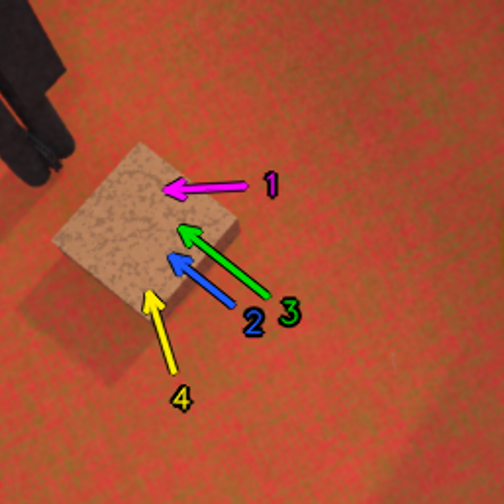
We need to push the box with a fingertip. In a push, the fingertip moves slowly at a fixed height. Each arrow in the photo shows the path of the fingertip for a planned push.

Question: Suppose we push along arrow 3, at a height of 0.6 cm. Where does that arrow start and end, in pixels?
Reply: From (266, 296) to (181, 228)

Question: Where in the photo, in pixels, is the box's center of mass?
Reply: (148, 236)

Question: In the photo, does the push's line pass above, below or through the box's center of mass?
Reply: Above it

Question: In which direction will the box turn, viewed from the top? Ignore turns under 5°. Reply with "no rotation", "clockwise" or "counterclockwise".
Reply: counterclockwise
